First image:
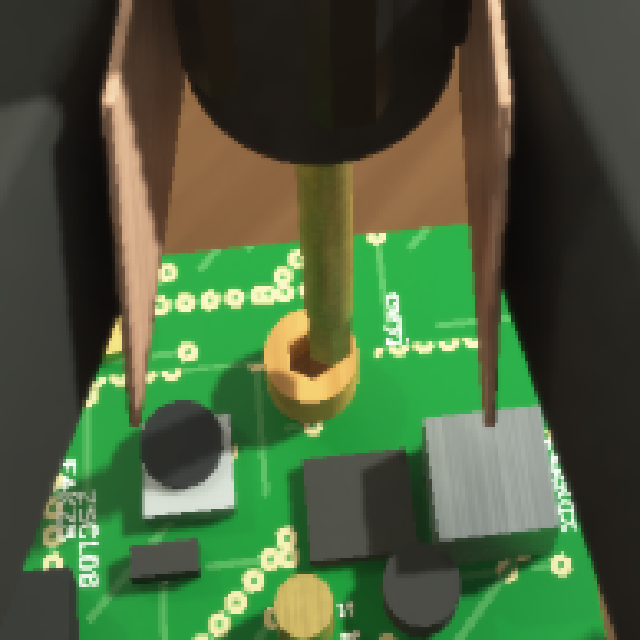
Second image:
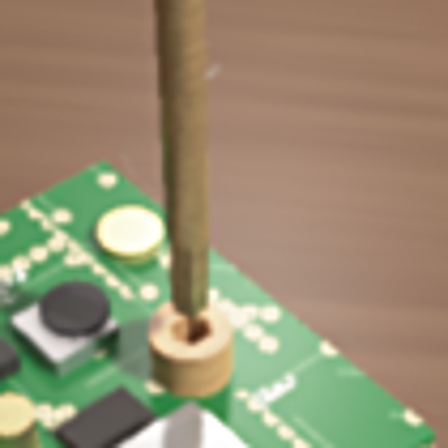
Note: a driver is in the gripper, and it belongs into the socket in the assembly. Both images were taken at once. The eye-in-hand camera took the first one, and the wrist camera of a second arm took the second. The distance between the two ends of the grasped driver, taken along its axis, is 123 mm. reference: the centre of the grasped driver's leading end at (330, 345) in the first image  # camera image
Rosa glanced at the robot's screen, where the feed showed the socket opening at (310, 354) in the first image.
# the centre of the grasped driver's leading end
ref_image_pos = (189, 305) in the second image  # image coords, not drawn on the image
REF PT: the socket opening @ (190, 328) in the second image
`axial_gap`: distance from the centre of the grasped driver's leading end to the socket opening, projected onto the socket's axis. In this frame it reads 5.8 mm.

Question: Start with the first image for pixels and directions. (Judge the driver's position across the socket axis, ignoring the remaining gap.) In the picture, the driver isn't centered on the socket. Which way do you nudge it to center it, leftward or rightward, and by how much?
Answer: Leftward, 1.8 mm
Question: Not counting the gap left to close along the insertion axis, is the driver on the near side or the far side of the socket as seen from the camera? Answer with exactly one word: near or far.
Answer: near
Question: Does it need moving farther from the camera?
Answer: Yes.
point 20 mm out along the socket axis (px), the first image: (306, 274)
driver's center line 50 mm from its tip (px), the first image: (321, 98)
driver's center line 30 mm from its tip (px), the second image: (181, 65)
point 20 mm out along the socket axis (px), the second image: (185, 185)
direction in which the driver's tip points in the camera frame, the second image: [-0.03, 0.62, 0.79]
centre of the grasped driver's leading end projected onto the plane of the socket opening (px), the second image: (191, 343)
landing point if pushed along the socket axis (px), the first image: (330, 367)
